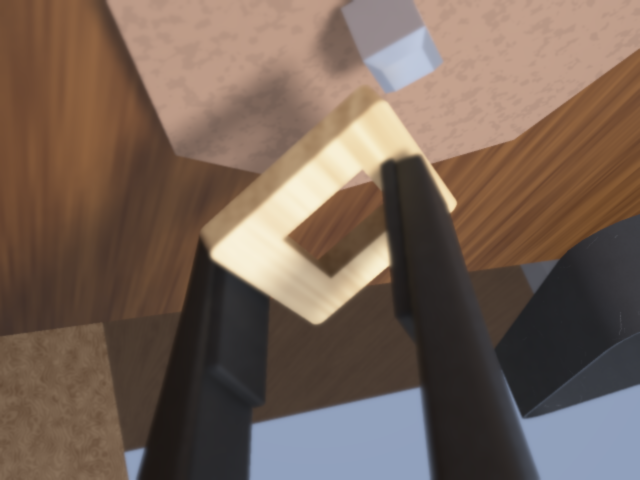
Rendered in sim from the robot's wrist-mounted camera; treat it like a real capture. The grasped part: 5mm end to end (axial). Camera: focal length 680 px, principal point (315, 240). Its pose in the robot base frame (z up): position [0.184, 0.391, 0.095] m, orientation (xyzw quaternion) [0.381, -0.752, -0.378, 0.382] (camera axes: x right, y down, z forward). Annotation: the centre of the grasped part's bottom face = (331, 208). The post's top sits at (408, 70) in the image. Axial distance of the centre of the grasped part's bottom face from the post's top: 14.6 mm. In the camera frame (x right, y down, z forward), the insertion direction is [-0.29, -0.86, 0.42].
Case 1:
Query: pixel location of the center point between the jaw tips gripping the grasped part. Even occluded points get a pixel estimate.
(321, 213)
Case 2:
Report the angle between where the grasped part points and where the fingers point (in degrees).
27
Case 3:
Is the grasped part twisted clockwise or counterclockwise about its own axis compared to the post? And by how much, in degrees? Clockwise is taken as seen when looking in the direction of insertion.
0°
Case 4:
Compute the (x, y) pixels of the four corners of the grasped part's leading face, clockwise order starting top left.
(194, 233), (365, 79), (443, 188), (305, 307)
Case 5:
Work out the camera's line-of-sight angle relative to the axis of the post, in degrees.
55
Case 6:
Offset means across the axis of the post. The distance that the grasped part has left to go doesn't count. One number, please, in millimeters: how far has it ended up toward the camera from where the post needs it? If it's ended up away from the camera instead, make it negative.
-8.5 mm
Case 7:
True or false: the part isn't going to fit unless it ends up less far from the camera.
True
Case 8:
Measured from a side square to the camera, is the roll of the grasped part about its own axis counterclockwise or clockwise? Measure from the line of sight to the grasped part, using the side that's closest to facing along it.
counterclockwise
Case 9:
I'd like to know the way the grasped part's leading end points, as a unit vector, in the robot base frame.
[-0.16, 0.30, -0.94]
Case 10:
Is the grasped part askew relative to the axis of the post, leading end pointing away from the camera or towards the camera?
away
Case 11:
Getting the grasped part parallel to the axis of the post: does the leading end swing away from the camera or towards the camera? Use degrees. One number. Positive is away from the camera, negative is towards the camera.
-12
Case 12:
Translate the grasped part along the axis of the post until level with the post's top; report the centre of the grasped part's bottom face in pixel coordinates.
(307, 142)
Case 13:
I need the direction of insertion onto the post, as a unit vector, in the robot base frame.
[0.00, 0.00, -1.00]
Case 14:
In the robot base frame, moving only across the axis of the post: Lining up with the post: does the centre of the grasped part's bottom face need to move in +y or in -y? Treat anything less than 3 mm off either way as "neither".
-y
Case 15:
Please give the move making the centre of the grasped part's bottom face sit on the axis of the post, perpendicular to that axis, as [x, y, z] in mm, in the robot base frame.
[4.8, -22.3, 0.0]
